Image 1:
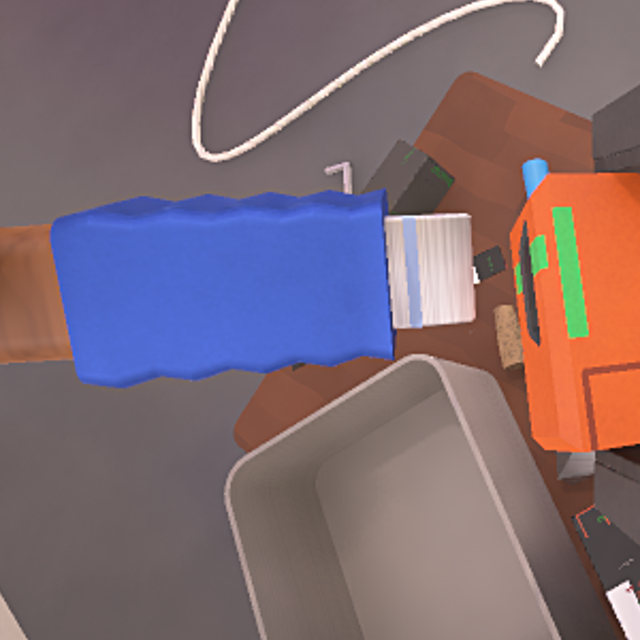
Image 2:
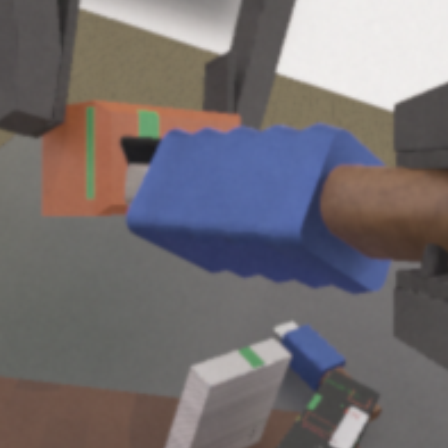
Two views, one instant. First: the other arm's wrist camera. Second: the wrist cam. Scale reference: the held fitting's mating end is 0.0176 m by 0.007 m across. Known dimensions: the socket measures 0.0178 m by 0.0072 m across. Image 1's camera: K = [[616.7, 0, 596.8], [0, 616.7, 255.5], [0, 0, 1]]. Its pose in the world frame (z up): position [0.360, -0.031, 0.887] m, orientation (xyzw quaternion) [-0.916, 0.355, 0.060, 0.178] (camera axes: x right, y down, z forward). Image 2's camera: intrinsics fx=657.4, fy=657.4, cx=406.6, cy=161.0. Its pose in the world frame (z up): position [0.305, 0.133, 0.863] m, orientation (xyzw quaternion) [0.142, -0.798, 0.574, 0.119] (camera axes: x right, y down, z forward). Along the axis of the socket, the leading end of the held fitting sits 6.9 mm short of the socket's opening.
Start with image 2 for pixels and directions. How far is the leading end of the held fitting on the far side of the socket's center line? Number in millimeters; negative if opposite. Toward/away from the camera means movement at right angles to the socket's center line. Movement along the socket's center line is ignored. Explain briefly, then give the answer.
Image 2: leading end at [155, 200], socket at [160, 157]
Image 1: leading end at [471, 264], socket at [528, 286]
Let g be the gap along the axis, d the offset away from image 2's camera, and s the offset downward in image 2
s ≈ 8.7 mm
In image 2 it looks -1.6 mm out along the axis: 0.59 g + 0.81 d - 0.04 s = -1.6
In image 1 it looks 8.8 mm out along the axis: 0.98 g - 0.05 d + 0.2 s = 8.8
Solving: g = 6.9 mm, d = -6.5 mm
Final answer: -6.5
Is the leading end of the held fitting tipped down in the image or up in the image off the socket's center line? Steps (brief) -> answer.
Leading end at [155, 200]
50 mm back along its center line: [356, 212]
If it were straight, that would be at [357, 196]
The difference has a component of 15.8 px down in the image
At about 6.52 px/mm, that's 15.8 / 6.52 = 2.4 mm
Its rear end leans asin(2.4 / 50) = 3° that way, so its leading end points up in the image
Final answer: Up
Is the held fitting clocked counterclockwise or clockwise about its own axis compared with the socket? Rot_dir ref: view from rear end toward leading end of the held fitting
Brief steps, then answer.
Across its leading end, its midline runs from [148, 215] to [162, 185]
Matched to the socket, that would run from [155, 217] to [155, 183]
So it's rolled about 27° clockwise
Final answer: Clockwise
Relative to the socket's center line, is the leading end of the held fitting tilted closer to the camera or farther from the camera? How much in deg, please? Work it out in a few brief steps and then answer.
If it were straight, the held fitting would be seen about 35° from end-on
It's seen about 35° from end-on
Its rear end leans 35 - 35 = 0°
Final answer: 0°
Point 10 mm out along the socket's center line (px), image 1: [460, 291]
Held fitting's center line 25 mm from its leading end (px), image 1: [302, 275]
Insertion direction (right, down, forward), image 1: [0.95, -0.06, 0.32]
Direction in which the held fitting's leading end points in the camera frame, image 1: [0.96, -0.06, 0.27]
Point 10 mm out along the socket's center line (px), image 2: [191, 154]
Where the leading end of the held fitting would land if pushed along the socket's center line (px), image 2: [134, 200]
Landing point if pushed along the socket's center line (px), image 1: [513, 261]
